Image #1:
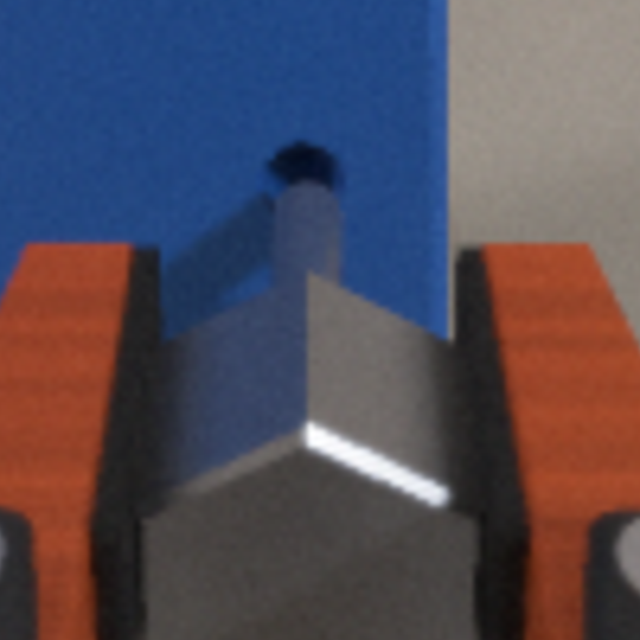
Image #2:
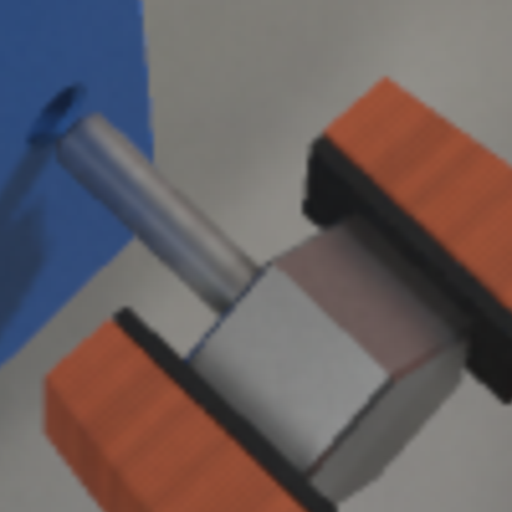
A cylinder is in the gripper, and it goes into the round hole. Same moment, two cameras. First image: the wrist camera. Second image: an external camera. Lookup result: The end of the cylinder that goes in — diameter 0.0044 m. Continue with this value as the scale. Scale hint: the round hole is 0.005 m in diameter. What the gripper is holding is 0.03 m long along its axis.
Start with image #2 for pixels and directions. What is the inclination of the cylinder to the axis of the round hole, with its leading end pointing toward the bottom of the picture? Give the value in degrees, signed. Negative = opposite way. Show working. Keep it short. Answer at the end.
Leading end at [75, 134]
30 mm back along its center line: [382, 430]
If it were straight, that would be at [398, 407]
The difference has a component of 27.0 px toward the bottom of the picture
At about 14.85 px/mm, that's 27.0 / 14.85 = 1.8 mm
Its rear end leans asin(1.8 / 30) = 3° that way, so its leading end points toward the top of the picture
Answer: -3

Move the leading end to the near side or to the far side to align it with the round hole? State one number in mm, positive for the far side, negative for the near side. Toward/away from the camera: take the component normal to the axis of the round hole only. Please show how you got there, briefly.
Image #2: leading end at [75, 134], round hole at [55, 117]
Image #1: leading end at [307, 207], round hole at [300, 182]
Let g be the gap along the axis, d the offset away from image #2's camera, and s the offset downward in image #2
s ≈ 0.0 mm
In image #2 it looks 1.7 mm out along the axis: 0.94 g + 0.34 d = 1.7
In image #1 it looks 1.6 mm out along the axis: 0.53 g + 0.82 d + 0.22 s = 1.6
Solving: g = 1.4 mm, d = 1.0 mm
Answer: -1.0
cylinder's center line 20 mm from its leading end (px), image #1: [308, 436]
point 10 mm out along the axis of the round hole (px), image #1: [308, 274]
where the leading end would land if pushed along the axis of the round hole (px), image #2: [60, 121]
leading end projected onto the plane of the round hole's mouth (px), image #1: [306, 195]

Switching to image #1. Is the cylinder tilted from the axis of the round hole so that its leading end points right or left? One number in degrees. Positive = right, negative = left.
3
